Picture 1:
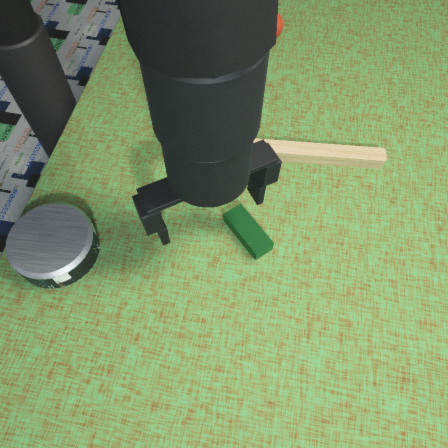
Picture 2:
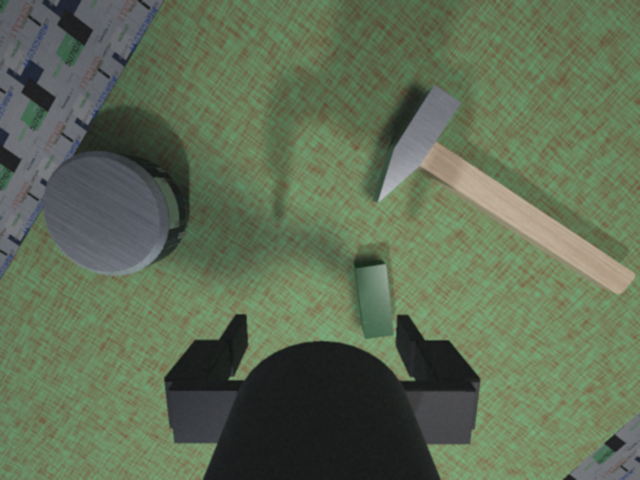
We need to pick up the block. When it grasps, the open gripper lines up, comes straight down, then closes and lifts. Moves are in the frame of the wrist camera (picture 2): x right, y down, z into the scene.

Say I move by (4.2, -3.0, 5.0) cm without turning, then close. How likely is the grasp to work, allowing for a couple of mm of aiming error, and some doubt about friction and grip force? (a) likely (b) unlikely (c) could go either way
c

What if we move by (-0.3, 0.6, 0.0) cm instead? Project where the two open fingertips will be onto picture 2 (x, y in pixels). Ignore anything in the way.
(243, 340) and (391, 341)

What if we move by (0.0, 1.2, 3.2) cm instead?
(259, 333) and (383, 333)

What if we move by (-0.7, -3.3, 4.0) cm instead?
(252, 268) and (372, 268)
